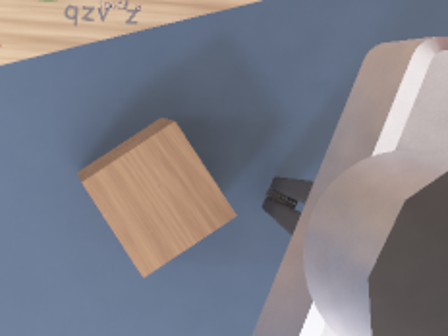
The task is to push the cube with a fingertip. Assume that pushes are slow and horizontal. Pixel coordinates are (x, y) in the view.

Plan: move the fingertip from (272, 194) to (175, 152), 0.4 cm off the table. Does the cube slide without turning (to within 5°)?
No.

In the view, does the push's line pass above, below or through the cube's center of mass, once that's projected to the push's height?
Above it

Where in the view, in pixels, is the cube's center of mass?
(152, 193)

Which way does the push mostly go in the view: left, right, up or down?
left
